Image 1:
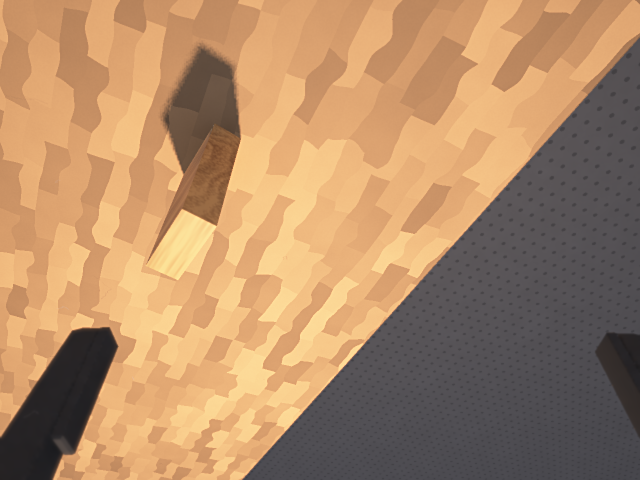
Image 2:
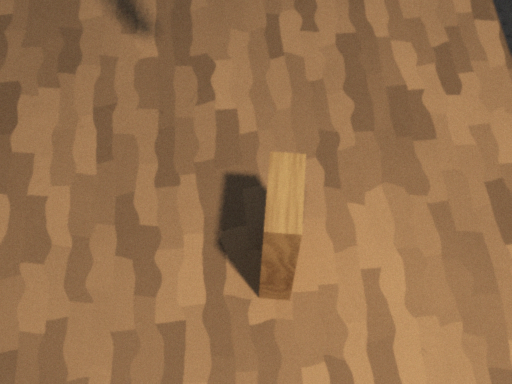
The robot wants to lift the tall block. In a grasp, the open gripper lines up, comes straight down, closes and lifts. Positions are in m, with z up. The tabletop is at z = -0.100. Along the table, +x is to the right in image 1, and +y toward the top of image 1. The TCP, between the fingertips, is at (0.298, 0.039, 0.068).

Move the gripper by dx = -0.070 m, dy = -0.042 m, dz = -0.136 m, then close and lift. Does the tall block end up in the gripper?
Yes.

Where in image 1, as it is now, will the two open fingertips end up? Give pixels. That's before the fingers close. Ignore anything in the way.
(90, 168) and (307, 170)

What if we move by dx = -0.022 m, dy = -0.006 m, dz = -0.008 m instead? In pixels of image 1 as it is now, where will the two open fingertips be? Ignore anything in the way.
(43, 325) and (485, 330)
